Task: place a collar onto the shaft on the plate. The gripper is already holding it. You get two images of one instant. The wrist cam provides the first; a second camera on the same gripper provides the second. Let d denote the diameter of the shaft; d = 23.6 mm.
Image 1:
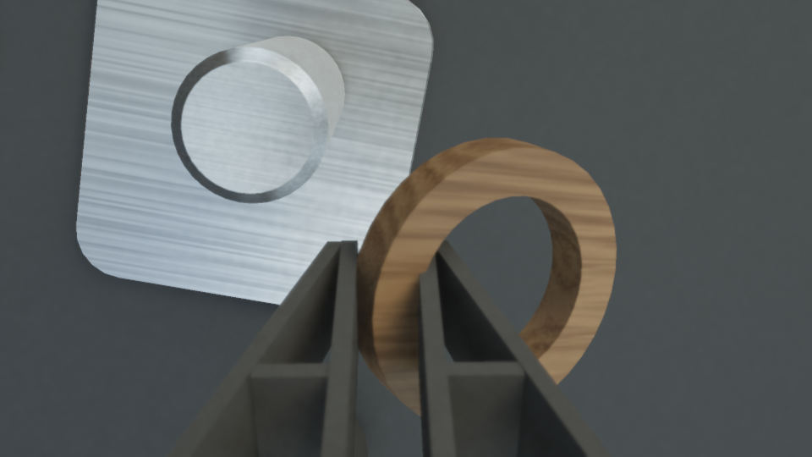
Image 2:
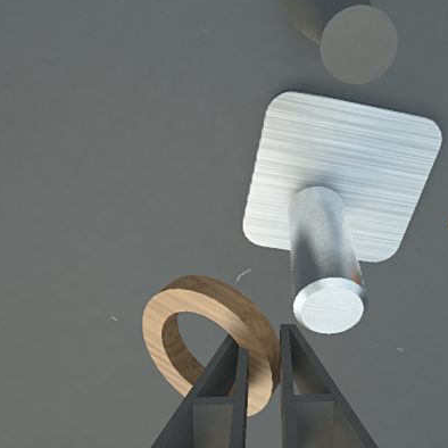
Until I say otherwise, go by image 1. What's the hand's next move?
Swing the collar's tail end 28° to the left and 5° toward the top of the picture, pivoting on its leading end. Move the collar 31.8 mm to the left and 15.7 mm toward the top of the picture. Then push it straight on.
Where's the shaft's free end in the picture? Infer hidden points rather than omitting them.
(247, 128)
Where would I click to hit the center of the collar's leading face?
(476, 276)
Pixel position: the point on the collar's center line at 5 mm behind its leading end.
(499, 290)
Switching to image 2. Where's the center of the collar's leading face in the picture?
(218, 339)
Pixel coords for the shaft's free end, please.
(331, 311)
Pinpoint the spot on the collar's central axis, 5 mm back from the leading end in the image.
(206, 353)
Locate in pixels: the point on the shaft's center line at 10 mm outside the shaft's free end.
(335, 336)
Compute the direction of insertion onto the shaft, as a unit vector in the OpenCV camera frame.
[-0.07, -0.49, 0.87]
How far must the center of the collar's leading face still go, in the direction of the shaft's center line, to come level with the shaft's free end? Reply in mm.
23.7 mm
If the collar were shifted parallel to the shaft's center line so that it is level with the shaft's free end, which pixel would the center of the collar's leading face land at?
(226, 273)
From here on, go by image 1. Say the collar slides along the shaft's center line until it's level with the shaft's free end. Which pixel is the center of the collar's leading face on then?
(460, 230)
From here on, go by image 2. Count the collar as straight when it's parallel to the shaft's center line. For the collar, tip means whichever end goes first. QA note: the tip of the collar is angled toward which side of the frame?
Right
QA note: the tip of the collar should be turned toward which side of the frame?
Left
